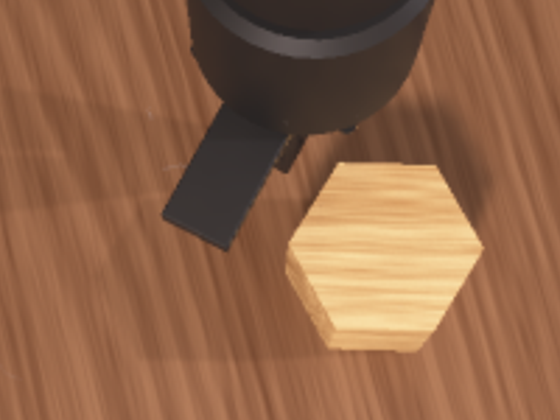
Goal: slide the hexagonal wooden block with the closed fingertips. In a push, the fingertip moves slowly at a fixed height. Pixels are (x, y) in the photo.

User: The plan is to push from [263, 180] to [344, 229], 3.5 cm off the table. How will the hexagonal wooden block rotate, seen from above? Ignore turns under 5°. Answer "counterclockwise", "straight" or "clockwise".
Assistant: straight
